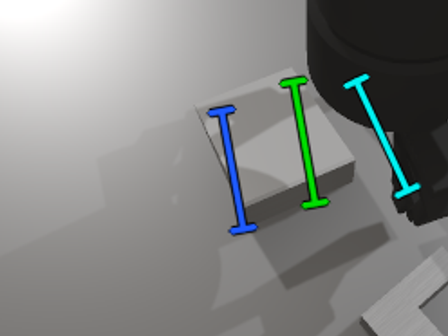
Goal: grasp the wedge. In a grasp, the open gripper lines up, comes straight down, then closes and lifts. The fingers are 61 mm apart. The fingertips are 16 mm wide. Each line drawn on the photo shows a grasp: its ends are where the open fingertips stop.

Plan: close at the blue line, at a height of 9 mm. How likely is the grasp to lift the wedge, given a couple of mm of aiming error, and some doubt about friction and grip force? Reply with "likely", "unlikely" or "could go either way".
unlikely
